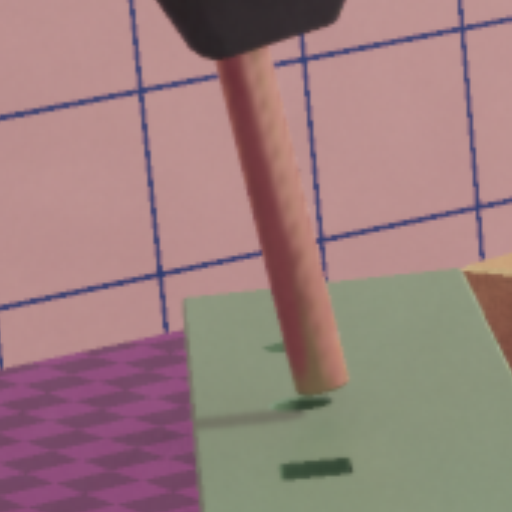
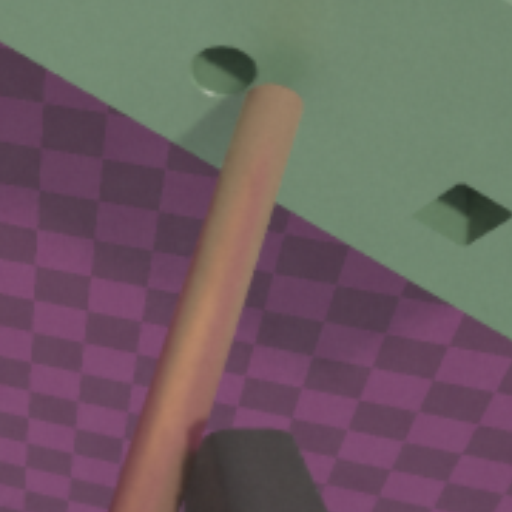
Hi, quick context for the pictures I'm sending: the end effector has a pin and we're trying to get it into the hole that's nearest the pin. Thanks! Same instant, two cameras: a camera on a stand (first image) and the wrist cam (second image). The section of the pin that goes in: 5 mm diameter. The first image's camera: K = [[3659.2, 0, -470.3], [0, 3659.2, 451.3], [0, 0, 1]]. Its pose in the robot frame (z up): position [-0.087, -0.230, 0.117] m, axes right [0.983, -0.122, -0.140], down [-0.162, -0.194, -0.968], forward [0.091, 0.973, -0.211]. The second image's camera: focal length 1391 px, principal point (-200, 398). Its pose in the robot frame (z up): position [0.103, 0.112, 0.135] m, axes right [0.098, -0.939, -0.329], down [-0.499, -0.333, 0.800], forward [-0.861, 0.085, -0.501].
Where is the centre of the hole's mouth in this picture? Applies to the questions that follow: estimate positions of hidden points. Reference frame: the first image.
(301, 403)

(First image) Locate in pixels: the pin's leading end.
(322, 388)

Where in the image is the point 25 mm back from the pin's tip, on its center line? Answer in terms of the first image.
(260, 128)

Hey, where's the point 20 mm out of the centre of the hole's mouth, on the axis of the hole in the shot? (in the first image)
(280, 194)

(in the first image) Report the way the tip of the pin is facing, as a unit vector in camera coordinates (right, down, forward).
[0.27, 0.95, 0.18]

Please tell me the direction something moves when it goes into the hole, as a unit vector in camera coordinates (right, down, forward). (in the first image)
[0.14, 0.97, 0.21]

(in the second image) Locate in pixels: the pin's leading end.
(274, 101)

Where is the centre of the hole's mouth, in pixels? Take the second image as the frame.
(223, 72)

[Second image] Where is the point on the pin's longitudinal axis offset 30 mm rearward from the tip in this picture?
(180, 395)

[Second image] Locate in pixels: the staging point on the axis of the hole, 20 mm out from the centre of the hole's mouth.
(179, 242)

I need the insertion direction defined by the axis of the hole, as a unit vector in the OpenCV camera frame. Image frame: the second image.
[0.33, -0.80, 0.50]

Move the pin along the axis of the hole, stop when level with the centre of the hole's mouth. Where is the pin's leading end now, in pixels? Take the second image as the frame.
(278, 83)

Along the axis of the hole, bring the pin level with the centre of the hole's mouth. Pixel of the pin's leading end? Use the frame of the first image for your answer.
(325, 411)

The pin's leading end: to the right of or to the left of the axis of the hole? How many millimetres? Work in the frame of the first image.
Right, 2.1 mm

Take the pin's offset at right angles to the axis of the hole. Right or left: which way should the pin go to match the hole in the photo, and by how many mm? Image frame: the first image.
Left, 2.1 mm

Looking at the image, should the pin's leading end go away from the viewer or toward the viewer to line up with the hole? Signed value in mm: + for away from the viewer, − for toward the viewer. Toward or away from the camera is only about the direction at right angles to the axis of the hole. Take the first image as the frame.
4.3

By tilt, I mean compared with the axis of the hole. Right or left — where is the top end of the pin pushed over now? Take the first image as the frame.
It is pushed over to the left.

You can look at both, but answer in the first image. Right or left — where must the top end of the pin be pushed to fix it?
It must be pushed to the right.
